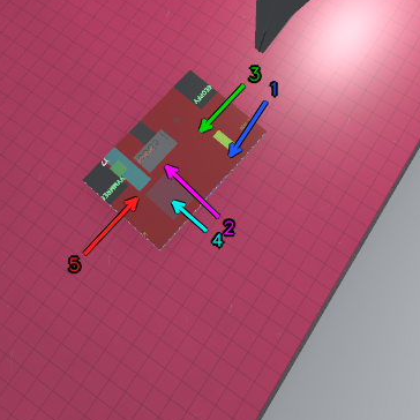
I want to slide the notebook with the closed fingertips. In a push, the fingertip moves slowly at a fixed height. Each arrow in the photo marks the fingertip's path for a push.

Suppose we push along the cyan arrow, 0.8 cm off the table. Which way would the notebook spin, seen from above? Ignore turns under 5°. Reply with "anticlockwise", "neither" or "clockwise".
clockwise
